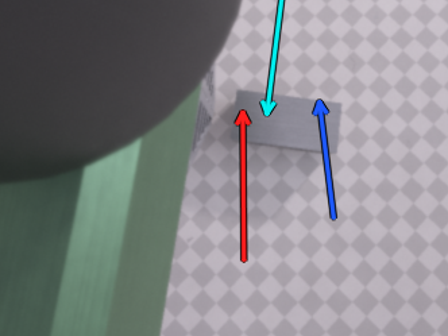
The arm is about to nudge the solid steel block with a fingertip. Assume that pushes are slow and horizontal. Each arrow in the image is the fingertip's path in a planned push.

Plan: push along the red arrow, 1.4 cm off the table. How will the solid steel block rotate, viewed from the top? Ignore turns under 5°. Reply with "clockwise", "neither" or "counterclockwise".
clockwise
